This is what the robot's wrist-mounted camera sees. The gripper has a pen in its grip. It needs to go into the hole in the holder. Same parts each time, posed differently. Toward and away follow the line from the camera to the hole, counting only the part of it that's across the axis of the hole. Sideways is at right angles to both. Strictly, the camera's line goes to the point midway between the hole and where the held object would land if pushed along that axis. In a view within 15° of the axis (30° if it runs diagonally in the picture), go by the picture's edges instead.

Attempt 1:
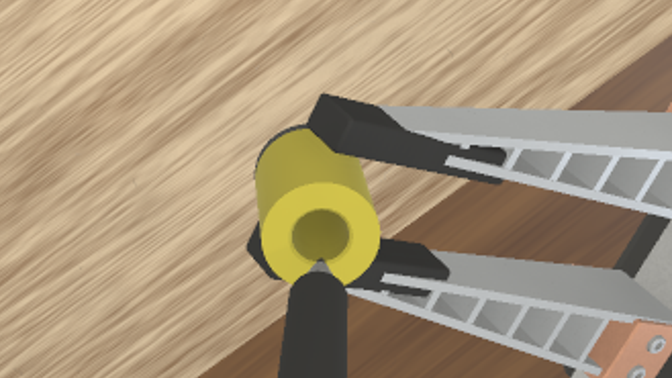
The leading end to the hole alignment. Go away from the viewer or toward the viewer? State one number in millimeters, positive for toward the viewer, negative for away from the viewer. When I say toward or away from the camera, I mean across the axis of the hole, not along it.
+3.8
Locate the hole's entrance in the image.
(320, 237)

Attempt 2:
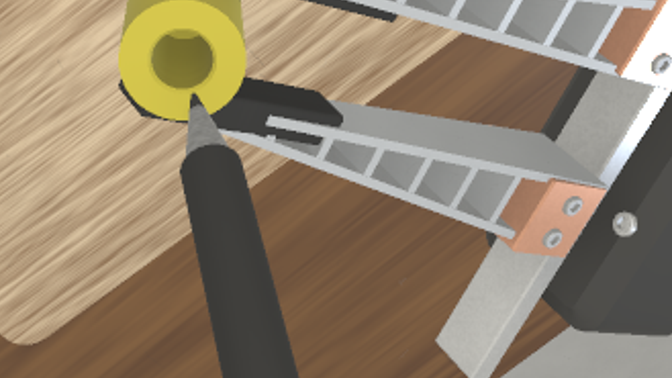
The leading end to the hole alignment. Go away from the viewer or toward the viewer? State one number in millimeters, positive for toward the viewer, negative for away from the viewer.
+4.9
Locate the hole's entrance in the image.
(182, 61)

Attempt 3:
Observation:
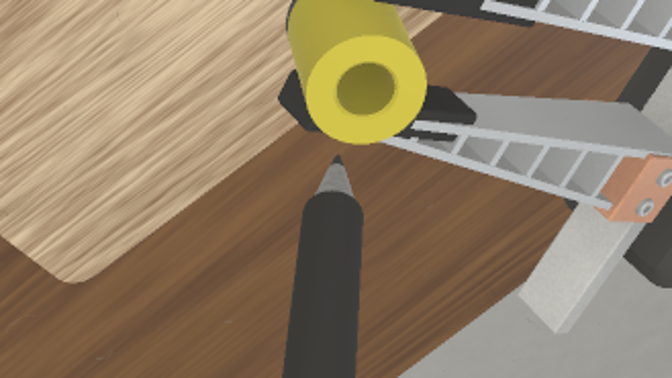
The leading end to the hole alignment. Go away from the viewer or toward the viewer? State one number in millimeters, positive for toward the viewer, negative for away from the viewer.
+5.2
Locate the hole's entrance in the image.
(366, 91)

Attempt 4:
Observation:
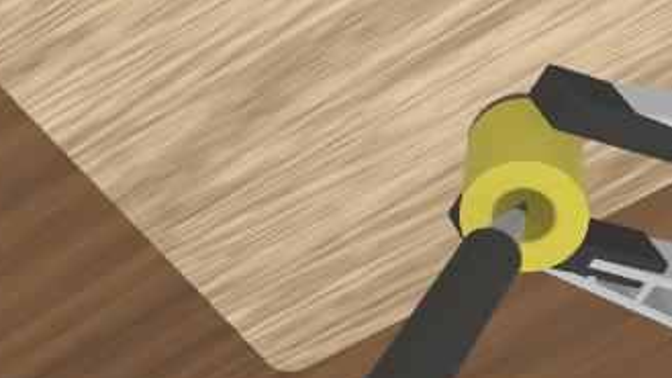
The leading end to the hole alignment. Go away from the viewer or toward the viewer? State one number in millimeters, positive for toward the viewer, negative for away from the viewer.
-2.4
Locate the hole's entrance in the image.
(523, 217)

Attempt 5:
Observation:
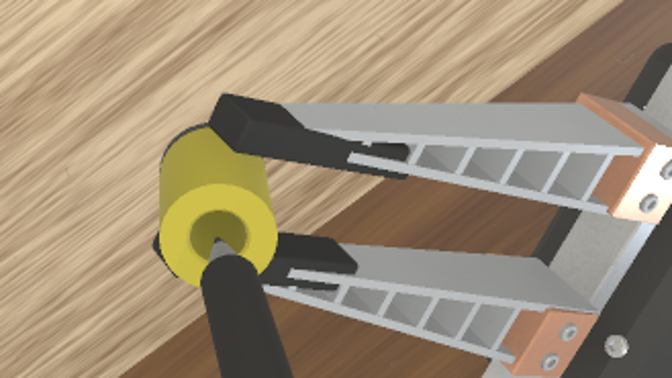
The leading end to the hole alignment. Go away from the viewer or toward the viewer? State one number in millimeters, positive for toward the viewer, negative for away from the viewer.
-0.2
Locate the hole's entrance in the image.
(218, 238)

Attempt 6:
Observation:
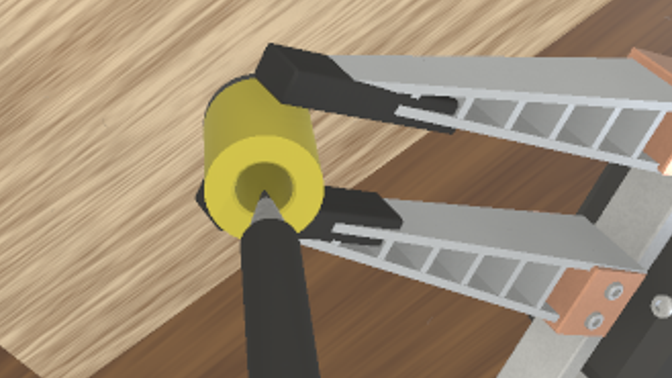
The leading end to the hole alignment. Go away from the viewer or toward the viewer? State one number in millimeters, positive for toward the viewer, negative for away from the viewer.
0.0
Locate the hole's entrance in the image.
(264, 190)

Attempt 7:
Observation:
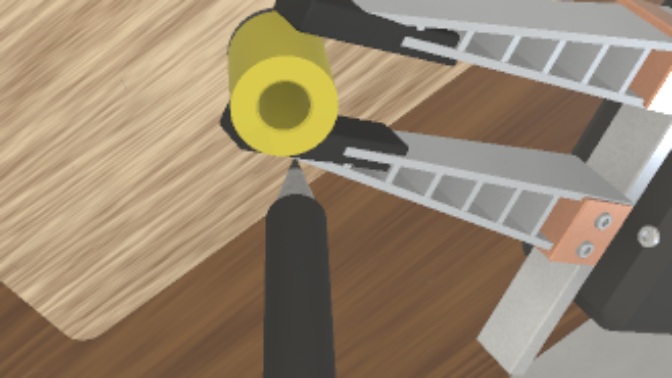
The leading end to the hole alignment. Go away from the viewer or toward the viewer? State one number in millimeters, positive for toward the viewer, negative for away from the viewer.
-2.0
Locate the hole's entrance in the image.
(284, 107)

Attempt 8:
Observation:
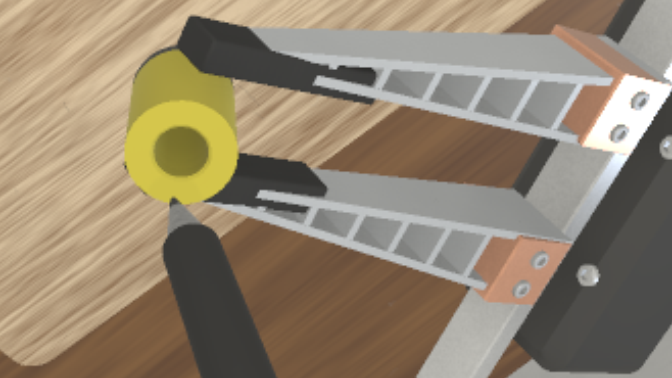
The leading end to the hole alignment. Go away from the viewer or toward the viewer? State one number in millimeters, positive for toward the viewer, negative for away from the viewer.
+1.6
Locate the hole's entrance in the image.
(181, 153)
